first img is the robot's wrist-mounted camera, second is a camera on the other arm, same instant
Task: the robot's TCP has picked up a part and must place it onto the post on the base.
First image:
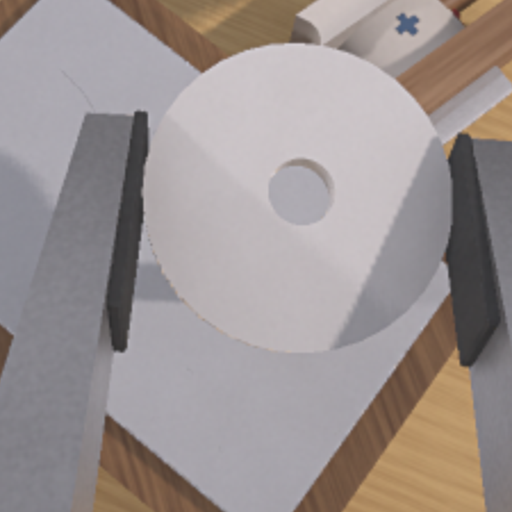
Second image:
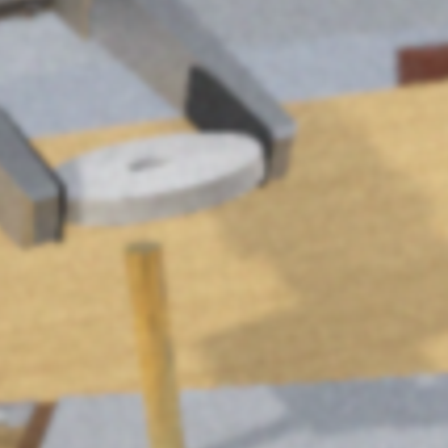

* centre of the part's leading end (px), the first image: [296, 197]
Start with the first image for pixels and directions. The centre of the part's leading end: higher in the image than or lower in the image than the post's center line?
higher
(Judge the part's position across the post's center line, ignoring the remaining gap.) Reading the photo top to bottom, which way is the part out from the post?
Toward the top
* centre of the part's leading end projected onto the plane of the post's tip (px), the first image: [288, 215]
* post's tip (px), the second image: [143, 246]
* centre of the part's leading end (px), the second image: [153, 188]
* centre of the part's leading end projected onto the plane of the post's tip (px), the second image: [160, 252]
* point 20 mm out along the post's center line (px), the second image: [130, 140]
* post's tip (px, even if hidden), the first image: [291, 250]
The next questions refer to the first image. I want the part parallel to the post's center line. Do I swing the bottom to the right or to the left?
right
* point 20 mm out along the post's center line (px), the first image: [307, 224]
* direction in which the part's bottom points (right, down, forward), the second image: [0.16, 0.93, 0.33]
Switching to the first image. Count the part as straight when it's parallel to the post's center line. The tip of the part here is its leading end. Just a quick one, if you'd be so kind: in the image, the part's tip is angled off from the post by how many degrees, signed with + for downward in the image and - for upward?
-2.2°
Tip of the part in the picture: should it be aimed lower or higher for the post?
lower
